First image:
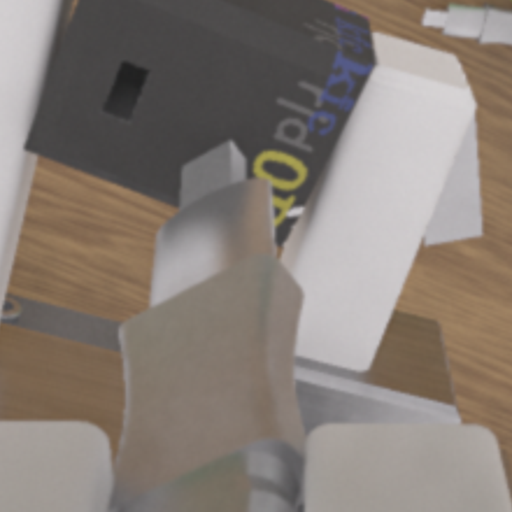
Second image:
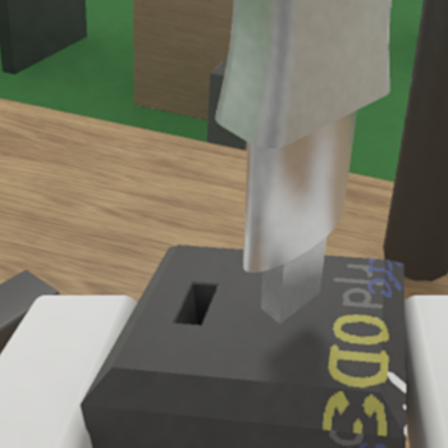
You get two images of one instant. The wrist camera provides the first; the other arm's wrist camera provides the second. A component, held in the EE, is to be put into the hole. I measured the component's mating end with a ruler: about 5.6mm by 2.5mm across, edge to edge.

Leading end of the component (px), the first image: [213, 161]
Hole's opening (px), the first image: [125, 92]
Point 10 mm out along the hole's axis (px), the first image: [109, 136]
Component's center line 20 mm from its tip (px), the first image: [211, 298]
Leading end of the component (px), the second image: [290, 301]
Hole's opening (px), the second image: [196, 302]
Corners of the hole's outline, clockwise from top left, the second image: [192, 282], [217, 284], [201, 324], [174, 322]
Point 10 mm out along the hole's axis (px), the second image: [187, 222]
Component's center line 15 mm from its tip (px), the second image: [301, 175]
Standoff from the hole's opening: 3.0 mm
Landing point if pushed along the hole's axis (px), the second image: [291, 325]
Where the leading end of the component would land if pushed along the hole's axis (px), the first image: [215, 147]

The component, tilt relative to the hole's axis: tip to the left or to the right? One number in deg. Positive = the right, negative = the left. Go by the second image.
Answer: -4

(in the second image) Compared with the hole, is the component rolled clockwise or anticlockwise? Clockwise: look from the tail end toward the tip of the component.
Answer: Clockwise

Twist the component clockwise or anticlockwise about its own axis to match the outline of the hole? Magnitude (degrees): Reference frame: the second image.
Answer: 35° anticlockwise

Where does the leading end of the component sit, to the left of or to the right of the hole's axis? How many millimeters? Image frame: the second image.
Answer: 9.3 mm right

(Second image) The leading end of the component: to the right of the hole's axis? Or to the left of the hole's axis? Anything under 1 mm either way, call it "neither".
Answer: Right

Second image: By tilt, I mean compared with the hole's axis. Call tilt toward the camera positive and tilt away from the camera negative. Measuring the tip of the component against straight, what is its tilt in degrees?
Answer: -6°

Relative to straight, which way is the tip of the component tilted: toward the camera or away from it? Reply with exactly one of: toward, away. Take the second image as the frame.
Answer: away

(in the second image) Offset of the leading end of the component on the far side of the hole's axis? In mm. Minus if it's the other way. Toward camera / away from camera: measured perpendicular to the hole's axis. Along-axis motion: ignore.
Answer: -4.9

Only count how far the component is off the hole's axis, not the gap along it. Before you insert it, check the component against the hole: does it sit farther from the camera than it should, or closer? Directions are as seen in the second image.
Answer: Closer
